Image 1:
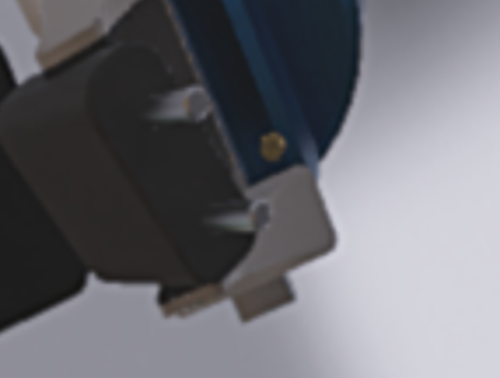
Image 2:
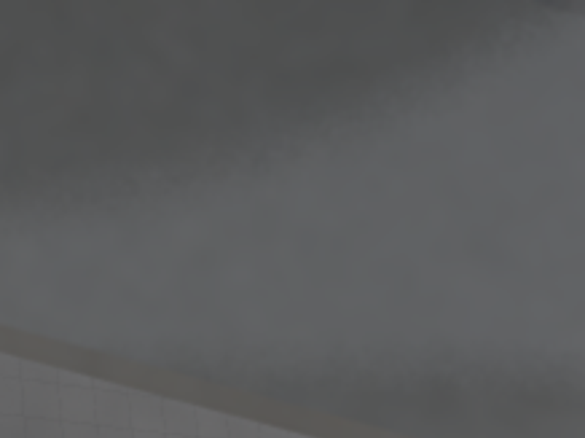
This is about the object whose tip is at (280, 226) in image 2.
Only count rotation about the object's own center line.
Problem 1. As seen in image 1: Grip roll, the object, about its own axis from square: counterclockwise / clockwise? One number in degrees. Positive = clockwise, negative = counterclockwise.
-8
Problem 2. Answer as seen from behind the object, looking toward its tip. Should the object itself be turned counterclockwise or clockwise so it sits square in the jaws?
counterclockwise
